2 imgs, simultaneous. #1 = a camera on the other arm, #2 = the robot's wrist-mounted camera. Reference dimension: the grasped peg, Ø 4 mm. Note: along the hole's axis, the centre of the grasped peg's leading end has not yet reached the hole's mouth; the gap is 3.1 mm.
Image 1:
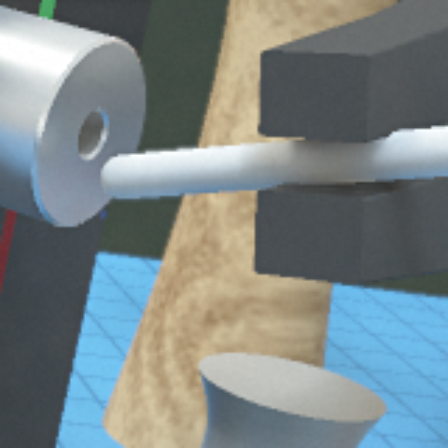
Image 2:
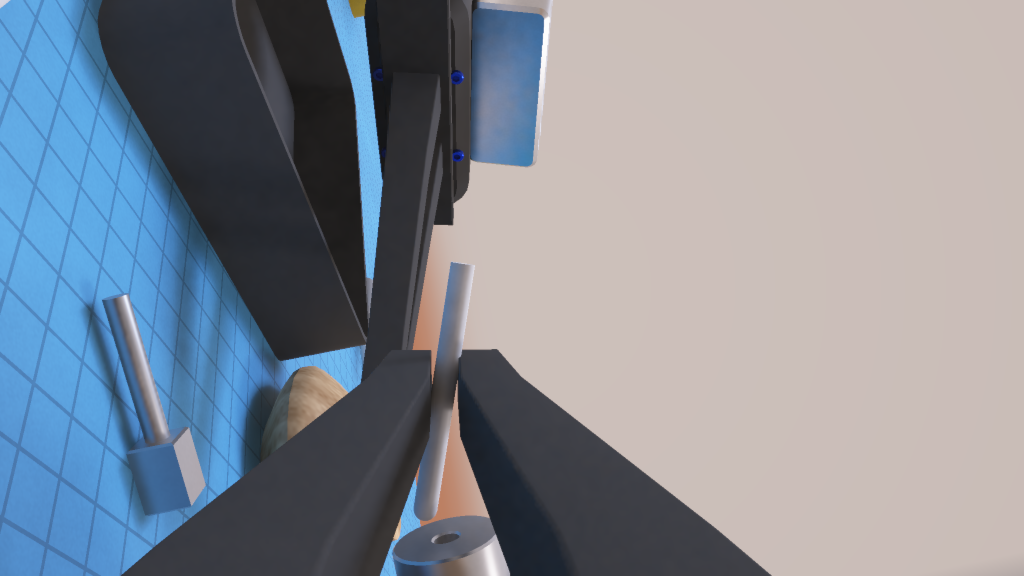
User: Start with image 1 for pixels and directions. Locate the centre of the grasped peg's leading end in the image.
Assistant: (104, 178)
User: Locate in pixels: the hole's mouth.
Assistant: (93, 134)
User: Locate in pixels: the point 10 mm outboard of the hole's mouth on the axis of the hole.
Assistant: (185, 163)
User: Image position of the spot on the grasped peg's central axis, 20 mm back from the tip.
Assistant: (302, 162)
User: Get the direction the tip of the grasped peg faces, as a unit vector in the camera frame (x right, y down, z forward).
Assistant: [-0.74, 0.05, 0.67]
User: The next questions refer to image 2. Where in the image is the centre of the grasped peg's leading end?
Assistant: (423, 520)
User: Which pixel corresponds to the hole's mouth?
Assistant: (446, 537)
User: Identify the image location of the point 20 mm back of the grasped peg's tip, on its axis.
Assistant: (441, 404)
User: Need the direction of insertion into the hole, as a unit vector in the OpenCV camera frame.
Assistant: [0.19, 0.98, 0.08]
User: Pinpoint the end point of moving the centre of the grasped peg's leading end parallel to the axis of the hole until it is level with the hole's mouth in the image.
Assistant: (427, 537)
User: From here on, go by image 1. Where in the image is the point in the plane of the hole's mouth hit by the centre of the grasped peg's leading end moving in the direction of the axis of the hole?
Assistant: (76, 169)
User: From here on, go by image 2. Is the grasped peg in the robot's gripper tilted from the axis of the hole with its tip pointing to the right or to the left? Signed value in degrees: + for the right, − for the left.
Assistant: -19.7
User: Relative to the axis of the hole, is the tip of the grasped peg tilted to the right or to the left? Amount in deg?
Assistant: 19.7° left
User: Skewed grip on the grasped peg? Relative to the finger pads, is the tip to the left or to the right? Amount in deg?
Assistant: 8.7° left
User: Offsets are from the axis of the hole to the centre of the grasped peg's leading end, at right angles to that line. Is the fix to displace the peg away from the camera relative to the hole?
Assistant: No
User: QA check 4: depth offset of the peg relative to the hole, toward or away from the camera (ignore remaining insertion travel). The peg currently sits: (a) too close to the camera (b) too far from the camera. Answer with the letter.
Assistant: b
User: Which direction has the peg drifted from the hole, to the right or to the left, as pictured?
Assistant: It has drifted to the left.
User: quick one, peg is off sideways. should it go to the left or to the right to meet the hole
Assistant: to the right
